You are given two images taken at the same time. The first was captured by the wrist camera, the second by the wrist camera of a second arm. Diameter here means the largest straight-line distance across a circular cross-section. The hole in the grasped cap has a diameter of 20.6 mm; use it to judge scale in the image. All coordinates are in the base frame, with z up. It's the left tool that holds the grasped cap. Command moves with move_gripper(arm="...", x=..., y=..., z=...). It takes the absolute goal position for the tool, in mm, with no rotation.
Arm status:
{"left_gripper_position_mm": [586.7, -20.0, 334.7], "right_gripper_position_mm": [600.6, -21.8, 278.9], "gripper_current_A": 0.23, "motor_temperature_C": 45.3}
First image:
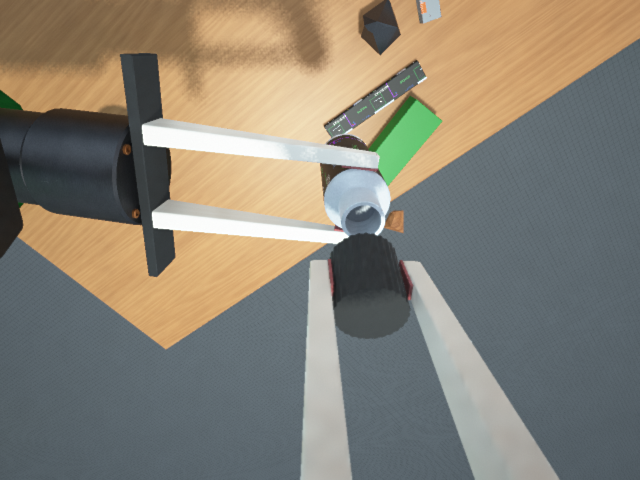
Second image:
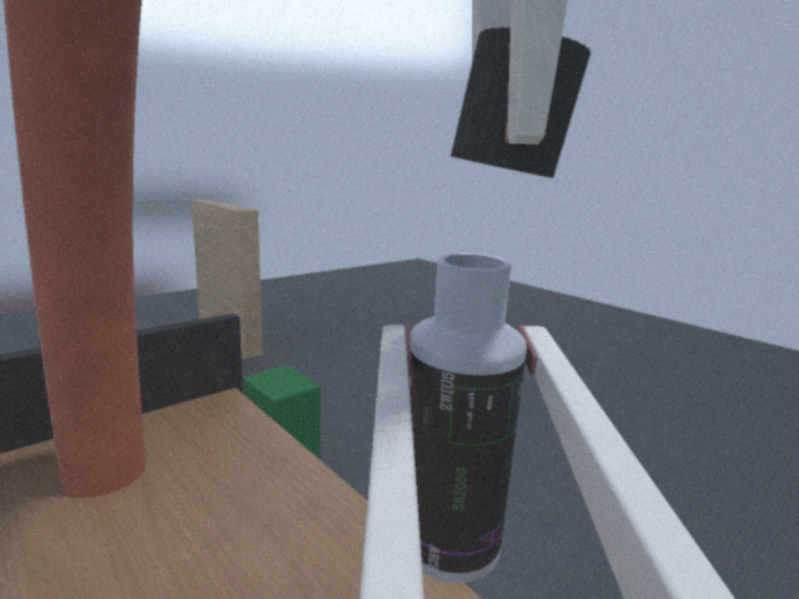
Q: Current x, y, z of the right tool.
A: [600.6, -21.8, 278.9]
